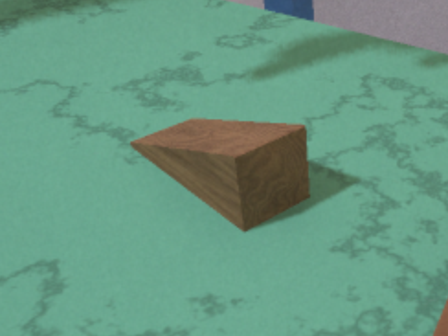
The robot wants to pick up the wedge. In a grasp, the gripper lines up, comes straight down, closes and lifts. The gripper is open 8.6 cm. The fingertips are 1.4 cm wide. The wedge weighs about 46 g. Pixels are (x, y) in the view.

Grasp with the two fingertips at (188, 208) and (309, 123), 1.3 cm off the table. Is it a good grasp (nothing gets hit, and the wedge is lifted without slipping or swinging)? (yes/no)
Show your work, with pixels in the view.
Way in: clear.
The fingers overlap it by 2.1 cm from their tips.
Width at the pads: 3.9 cm
Once gripped, the pads press on it about 10° from head-on.
Weight: about 46 g
Center of mass: (229, 159), 1.2 cm horizontally from the middle of where it's gripped
The pads can hold that.
Answer: yes
